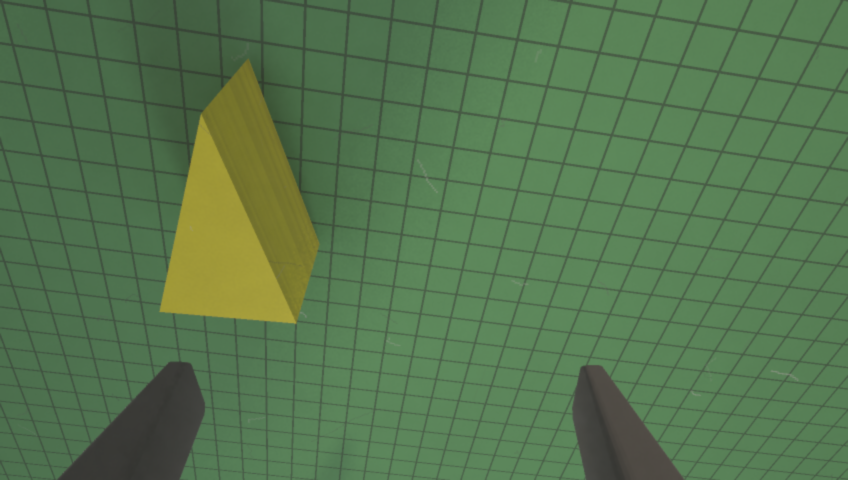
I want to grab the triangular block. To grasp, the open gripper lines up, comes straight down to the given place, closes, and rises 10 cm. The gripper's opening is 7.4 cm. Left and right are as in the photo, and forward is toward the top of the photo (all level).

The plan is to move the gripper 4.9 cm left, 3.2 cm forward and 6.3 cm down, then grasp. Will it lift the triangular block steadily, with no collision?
Yes.

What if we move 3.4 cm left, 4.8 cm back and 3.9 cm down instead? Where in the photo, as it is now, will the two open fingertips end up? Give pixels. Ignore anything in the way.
(166, 388) and (411, 391)

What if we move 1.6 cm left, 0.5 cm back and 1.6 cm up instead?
(84, 472) and (497, 478)
